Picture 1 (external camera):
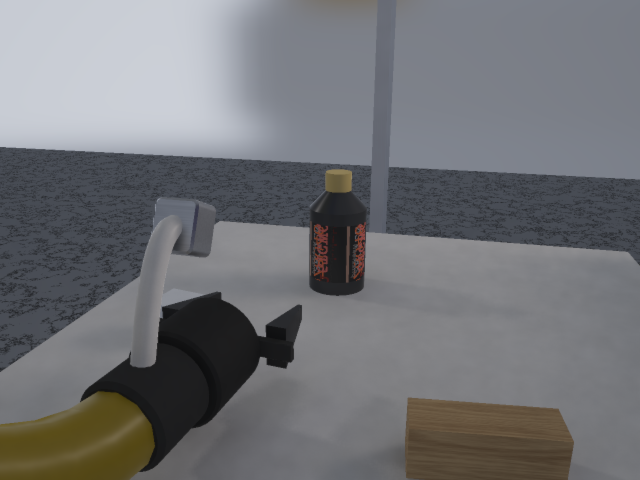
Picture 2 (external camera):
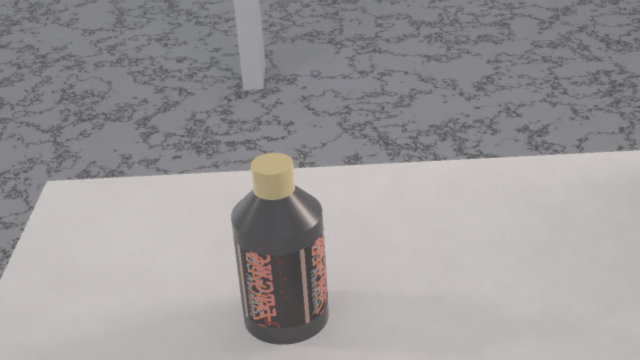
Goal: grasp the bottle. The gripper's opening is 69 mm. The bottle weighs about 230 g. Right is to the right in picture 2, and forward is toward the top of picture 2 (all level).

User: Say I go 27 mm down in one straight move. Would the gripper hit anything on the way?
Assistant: Yes.
